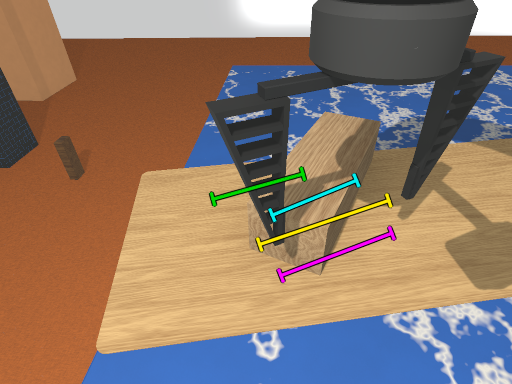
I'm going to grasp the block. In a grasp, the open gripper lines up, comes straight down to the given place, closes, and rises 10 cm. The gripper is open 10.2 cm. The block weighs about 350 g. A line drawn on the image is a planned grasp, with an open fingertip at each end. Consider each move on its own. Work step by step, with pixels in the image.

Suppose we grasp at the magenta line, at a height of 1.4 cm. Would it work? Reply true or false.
Open fingertips: (280, 275) and (391, 233)
Way in: clear.
The fingers overlap it by 3.6 cm from their tips.
They only catch its edge, so the first finger pushes it aside.
Answer: false

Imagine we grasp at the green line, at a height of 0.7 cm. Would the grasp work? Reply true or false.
Open fingertips: (213, 199) and (302, 174)
Way in: a finger hits the block at (305, 137).
Answer: false
